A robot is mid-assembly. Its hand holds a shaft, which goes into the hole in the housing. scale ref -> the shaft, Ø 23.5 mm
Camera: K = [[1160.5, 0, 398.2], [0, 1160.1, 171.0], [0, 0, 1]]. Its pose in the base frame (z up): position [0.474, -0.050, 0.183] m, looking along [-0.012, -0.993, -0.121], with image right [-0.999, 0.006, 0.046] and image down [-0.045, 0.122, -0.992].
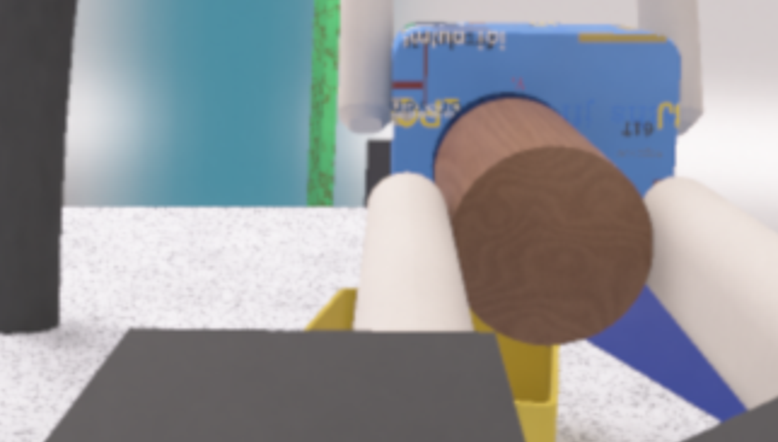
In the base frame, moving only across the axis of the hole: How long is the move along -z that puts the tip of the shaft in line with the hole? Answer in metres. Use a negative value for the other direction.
0.000

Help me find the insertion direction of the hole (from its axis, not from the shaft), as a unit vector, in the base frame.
[0.00, -1.00, 0.05]

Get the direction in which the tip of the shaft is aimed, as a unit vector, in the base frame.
[0.00, -1.00, 0.05]
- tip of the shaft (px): (511, 175)
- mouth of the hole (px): (506, 166)
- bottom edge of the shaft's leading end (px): (509, 249)
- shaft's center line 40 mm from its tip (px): (544, 235)
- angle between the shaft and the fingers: 0.4°
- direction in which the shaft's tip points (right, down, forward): [0.00, -0.18, 0.98]
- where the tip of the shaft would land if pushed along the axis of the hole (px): (506, 167)
